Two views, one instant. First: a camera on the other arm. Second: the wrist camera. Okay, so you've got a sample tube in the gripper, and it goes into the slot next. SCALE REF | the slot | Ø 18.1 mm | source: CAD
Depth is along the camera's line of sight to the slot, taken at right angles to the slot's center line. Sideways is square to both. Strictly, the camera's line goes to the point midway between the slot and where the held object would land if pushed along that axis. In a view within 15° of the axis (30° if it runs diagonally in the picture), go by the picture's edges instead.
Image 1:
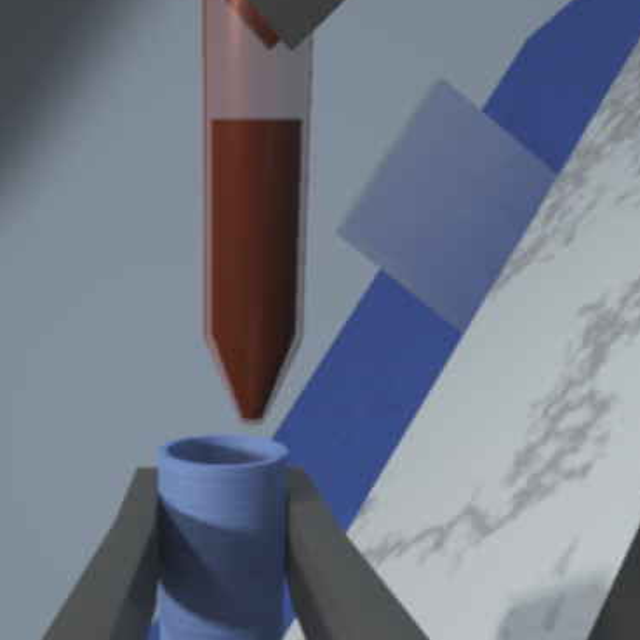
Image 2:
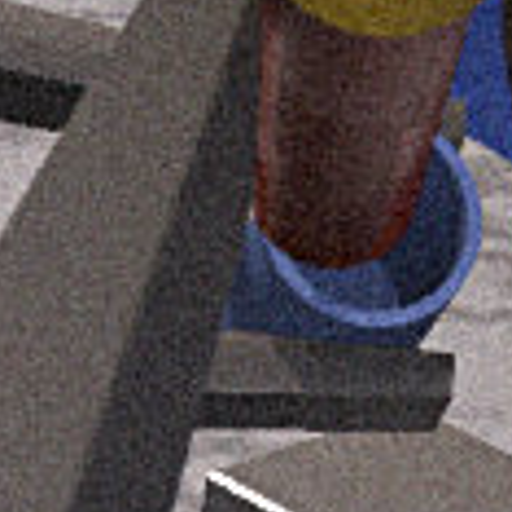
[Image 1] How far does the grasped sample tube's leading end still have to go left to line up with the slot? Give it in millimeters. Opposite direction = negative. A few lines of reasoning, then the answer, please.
Tip at (252, 421), slot at (222, 449)
Gap along the axis ≈ 5.8 mm
Pushed straight in, it lands at (251, 458)
Its miss has a component of 28.8 px right
Scale that way ≈ 6.36 px/mm
Offset = 28.8 / 6.36 = 4.5 mm
Answer: 4.5
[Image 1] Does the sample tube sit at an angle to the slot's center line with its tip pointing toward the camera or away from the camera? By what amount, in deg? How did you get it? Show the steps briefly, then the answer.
If it were straight, the sample tube would be seen about 77° from end-on
It's seen about 72° from end-on
Its rear end leans 77 - 72 = 5° toward the camera, so its tip points away from the camera
Answer: Away, 5°
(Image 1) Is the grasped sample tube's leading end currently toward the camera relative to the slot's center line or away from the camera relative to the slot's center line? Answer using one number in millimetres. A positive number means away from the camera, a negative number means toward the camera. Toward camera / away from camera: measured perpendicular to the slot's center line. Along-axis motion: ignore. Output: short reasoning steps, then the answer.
Image 1: tip at (252, 421), slot at (222, 449)
Image 2: tip at (322, 233), slot at (372, 214)
Let g be the gap along the axis, d the offset away from image 1's camera, and s the offset to the right in image 1
s ≈ 4.5 mm
In image 1 it looks 4.3 mm out along the axis: 0.97 g + 0.26 d = 4.3
In image 2 it looks -3.1 mm across the axis (right is positive): 0.93 d + 0.36 s = -3.1
Solving: g = 5.8 mm, d = -5.1 mm
Answer: -5.1
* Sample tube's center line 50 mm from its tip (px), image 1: (257, 72)
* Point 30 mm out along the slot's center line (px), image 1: (224, 259)
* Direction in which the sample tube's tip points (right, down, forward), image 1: [0.01, 0.94, 0.33]
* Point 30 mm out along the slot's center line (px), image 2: (433, 101)
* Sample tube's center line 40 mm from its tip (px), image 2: (354, 65)
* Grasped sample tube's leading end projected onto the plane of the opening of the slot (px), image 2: (313, 252)
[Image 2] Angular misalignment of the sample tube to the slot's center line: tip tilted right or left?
Right
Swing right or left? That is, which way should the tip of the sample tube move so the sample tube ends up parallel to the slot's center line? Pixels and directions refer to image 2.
Left
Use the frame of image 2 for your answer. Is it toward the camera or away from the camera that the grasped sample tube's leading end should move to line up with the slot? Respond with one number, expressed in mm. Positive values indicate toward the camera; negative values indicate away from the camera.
-6.0
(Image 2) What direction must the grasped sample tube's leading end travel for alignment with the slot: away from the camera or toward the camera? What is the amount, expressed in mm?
Away, 6.0 mm
